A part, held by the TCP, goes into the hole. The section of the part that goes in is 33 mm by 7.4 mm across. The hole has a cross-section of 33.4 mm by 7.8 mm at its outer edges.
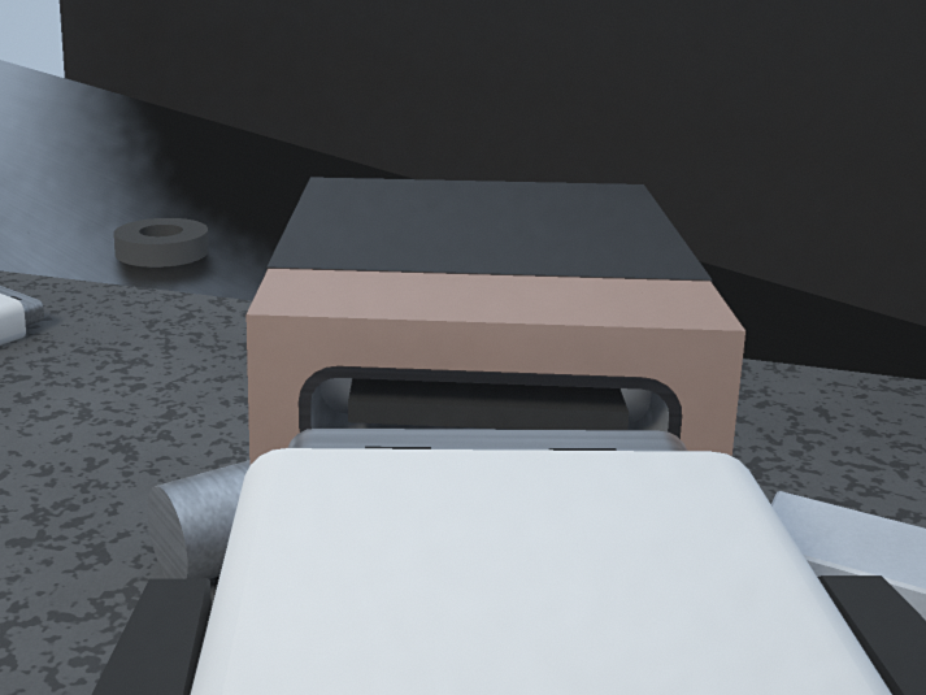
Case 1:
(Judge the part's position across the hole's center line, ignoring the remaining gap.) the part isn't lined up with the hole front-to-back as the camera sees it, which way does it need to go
back, away from the camera
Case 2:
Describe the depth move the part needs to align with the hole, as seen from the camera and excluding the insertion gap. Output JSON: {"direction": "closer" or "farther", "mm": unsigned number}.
{"direction": "farther", "mm": 2}
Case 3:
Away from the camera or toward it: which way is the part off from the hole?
toward
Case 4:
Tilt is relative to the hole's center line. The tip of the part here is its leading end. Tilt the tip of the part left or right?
Right
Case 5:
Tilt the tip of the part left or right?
Right
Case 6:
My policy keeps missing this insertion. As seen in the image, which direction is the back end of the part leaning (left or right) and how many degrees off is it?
Right, 3 degrees
